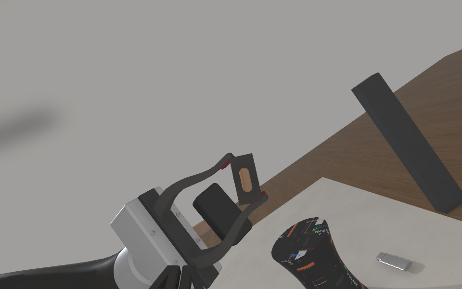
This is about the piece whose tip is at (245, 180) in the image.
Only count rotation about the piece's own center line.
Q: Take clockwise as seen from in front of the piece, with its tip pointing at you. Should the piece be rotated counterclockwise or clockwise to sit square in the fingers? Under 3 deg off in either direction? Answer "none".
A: counterclockwise
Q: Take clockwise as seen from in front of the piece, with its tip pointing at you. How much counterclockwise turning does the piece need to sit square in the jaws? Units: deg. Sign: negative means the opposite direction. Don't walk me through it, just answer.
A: 28.1
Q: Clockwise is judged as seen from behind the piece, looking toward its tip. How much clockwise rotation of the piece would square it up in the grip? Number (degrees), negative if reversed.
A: 28.1
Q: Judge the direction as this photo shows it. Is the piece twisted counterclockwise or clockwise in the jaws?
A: clockwise
